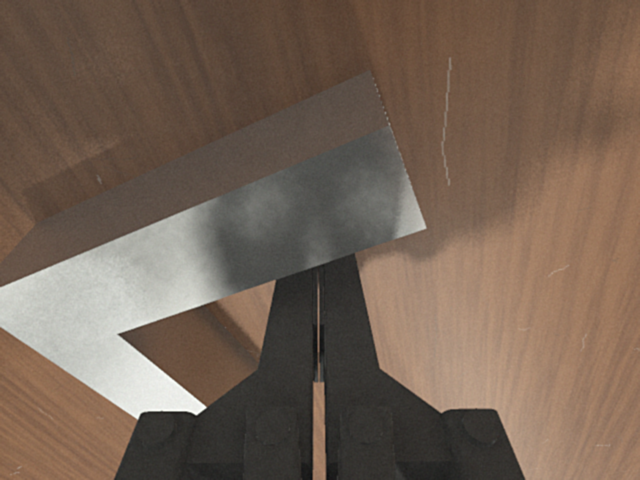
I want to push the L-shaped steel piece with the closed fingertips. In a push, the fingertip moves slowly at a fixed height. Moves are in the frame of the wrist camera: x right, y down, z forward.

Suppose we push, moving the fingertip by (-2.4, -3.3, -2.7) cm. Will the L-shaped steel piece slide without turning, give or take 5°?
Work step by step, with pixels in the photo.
The push goes from (318, 277) to (165, 87).
In the photo, it goes mostly up.
The center of mass is at (189, 297). Projected to the push's height, it's at (197, 274).
The push's line passes right of the center of mass.
Pushing up, right of the center of mass, turns it counterclockwise.
Answer: No.

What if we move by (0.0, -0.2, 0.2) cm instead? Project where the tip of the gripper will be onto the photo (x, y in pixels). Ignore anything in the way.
(318, 267)

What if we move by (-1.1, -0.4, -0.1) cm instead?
(271, 261)

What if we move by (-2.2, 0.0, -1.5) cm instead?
(204, 284)
